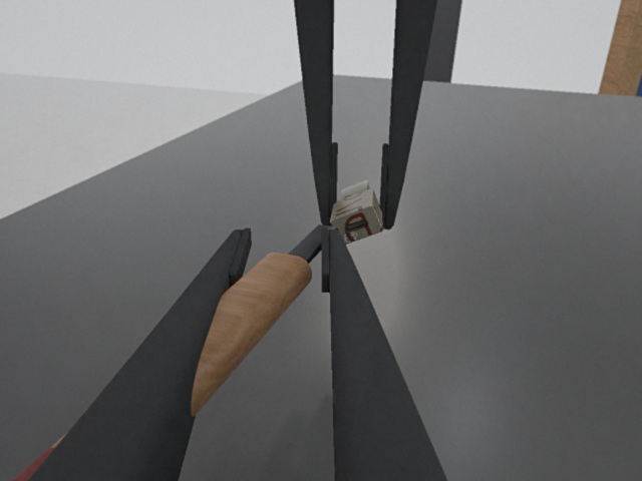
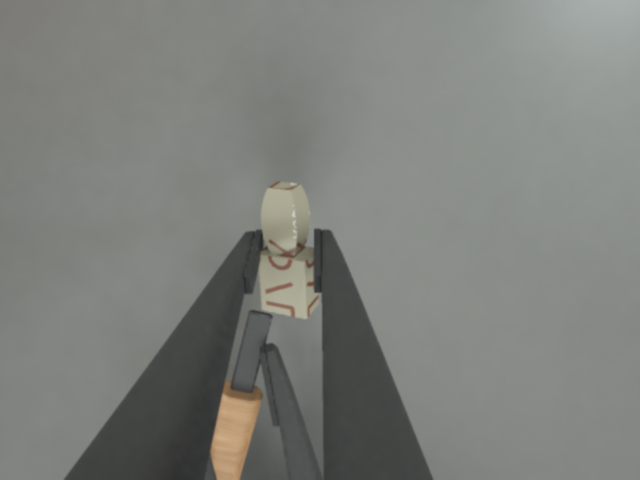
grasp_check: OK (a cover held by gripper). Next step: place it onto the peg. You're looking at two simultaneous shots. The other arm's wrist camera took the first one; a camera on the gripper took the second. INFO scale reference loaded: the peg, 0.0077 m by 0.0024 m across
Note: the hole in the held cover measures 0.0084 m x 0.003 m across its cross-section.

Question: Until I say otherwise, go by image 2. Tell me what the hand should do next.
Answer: Swing the cover's rear end 16° to the right, pivoting on its leading end. Roll it 23° anticlockwise, as seen from its rear end. Shift the cover 8.3 mm to the left. Then guide it straight on.

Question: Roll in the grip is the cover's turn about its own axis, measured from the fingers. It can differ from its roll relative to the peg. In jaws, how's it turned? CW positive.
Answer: +23°

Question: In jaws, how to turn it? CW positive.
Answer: -23°

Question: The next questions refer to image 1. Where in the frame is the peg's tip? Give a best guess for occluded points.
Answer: x=328, y=228

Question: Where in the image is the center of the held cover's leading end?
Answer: x=356, y=226

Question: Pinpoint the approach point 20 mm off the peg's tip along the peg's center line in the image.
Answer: x=347, y=208

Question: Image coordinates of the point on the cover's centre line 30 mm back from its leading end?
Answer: x=358, y=198

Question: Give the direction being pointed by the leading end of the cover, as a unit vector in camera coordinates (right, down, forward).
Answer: [-0.09, 0.37, -0.92]

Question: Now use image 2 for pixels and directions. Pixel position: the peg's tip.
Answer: x=261, y=312

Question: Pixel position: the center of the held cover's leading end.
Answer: x=290, y=307

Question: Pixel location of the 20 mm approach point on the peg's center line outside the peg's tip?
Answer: x=275, y=257

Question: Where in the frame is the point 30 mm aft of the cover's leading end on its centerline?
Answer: x=285, y=217

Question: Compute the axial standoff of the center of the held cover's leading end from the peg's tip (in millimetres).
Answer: 4.5 mm

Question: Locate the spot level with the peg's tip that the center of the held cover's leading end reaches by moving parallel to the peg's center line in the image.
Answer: x=287, y=319

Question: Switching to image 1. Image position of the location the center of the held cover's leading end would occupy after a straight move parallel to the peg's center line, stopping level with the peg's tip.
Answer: x=352, y=231
